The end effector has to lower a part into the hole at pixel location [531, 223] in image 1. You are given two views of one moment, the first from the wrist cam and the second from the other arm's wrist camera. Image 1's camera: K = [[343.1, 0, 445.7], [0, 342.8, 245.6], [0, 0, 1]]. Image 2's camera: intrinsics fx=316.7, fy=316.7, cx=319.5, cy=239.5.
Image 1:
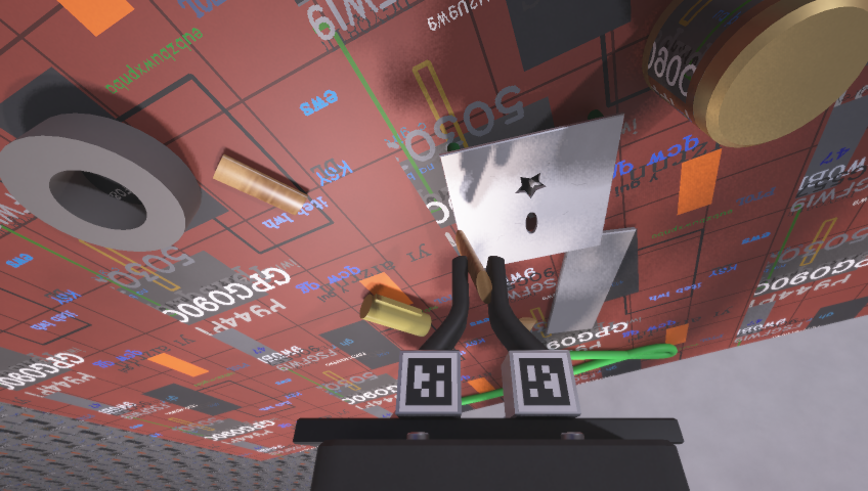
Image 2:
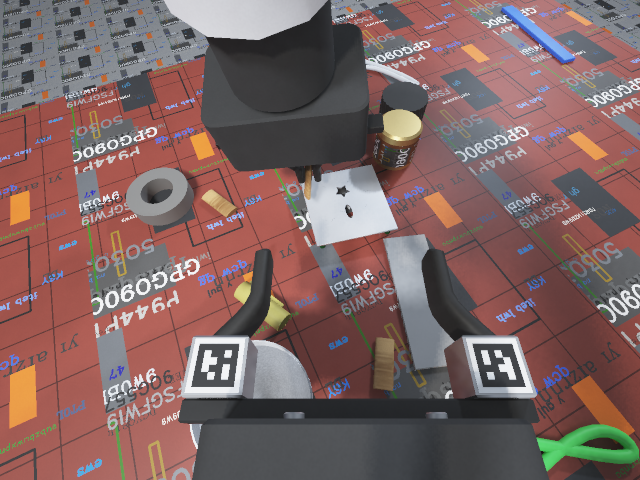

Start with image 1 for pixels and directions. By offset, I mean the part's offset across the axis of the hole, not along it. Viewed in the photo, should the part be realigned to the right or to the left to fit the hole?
Right
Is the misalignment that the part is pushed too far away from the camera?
No
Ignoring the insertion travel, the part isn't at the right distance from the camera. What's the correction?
Move it farther from the camera.
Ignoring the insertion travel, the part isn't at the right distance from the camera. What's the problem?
It's too close to the camera.
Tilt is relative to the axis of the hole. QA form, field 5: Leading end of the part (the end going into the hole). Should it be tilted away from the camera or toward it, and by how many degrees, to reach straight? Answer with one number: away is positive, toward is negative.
-17.9°
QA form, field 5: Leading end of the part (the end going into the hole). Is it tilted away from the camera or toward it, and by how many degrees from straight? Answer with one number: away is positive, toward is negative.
17.9°
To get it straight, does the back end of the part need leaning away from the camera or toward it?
Away from the camera
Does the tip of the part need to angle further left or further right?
Further right
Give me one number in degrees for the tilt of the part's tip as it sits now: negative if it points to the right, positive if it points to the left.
+11.0°
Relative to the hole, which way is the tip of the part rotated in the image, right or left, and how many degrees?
Left, 11.0 degrees
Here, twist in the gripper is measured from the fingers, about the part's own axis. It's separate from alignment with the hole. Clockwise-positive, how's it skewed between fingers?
-13.6°
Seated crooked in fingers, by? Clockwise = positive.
-13.6°
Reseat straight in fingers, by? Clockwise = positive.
+13.6°
